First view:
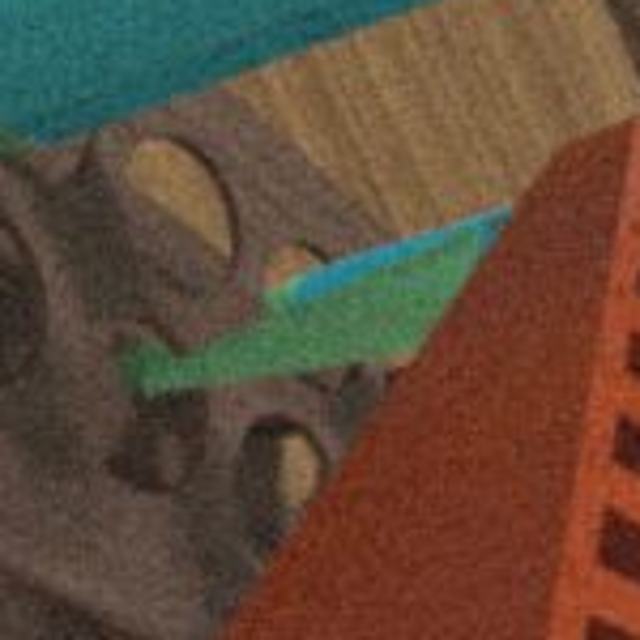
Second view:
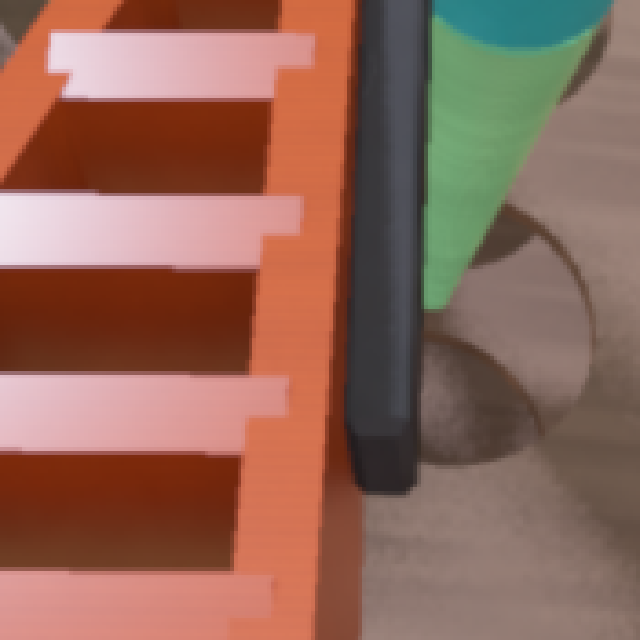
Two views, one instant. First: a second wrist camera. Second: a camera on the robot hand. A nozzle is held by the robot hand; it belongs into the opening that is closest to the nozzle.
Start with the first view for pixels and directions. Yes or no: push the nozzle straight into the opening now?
Yes. It's lined up and straight, so push it straight in.
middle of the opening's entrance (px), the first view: [145, 403]
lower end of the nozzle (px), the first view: [149, 383]
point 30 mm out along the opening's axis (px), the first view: [439, 318]
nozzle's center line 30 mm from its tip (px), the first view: [445, 296]
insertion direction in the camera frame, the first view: [-0.88, 0.26, 0.39]
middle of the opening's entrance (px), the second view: [446, 323]
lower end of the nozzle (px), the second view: [432, 293]
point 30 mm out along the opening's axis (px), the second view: [514, 58]
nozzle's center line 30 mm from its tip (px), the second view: [499, 21]
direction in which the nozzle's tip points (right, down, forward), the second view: [-0.12, 0.55, 0.83]
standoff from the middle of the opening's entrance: 1.0 mm
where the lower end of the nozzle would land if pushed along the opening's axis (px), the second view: [430, 301]
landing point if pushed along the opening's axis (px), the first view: [140, 386]
